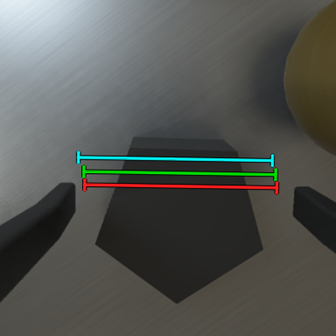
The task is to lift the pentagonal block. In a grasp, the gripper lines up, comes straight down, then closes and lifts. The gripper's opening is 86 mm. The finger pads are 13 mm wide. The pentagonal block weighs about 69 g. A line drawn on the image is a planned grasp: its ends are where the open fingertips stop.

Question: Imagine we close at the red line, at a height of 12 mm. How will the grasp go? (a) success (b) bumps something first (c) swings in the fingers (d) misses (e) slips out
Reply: a
